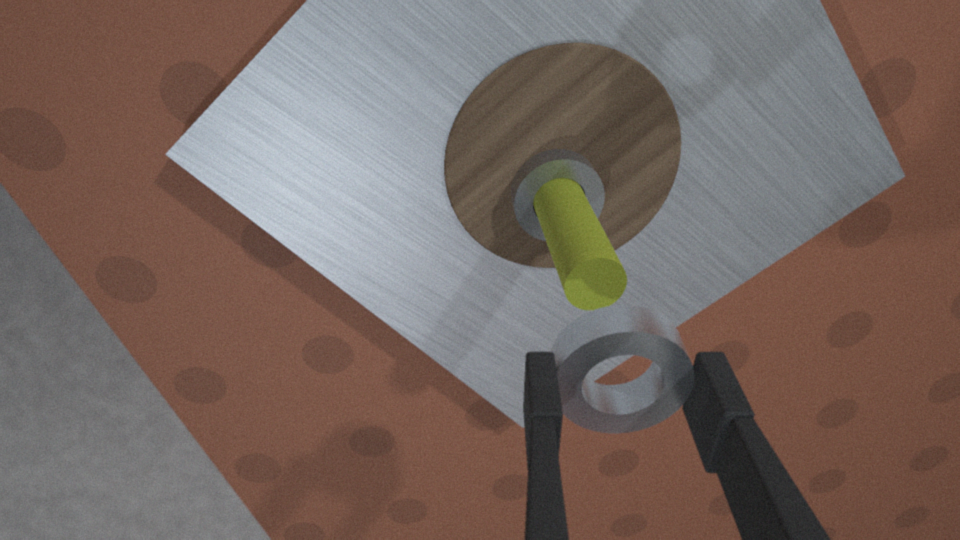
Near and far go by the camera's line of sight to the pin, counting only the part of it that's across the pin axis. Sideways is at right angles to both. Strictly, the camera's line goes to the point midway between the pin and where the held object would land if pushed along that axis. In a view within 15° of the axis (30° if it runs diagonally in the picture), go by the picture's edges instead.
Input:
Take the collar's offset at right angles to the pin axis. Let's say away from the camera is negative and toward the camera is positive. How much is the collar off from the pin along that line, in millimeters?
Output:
-2 mm

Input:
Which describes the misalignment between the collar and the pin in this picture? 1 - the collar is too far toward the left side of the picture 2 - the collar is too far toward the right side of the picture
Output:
1

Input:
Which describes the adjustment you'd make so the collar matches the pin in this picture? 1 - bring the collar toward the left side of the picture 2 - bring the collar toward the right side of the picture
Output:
2

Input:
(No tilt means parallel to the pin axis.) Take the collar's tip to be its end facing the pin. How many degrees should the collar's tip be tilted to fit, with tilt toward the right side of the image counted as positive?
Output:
-5°
